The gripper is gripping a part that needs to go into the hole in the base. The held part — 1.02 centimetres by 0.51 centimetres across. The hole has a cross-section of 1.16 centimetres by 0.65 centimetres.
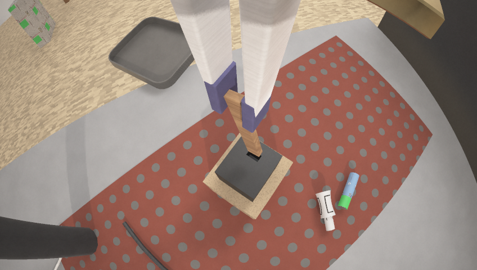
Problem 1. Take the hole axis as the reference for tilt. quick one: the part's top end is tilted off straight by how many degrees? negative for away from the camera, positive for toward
-4°
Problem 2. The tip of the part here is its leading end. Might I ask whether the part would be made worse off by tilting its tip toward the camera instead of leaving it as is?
Yes
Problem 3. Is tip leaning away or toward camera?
toward
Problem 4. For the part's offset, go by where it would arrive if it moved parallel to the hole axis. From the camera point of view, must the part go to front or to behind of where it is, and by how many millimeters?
To behind, 2 mm
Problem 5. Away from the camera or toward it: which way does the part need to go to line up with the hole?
away
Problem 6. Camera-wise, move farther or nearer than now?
Farther
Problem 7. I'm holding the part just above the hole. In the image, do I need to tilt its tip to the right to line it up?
No
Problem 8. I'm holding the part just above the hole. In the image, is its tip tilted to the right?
Yes
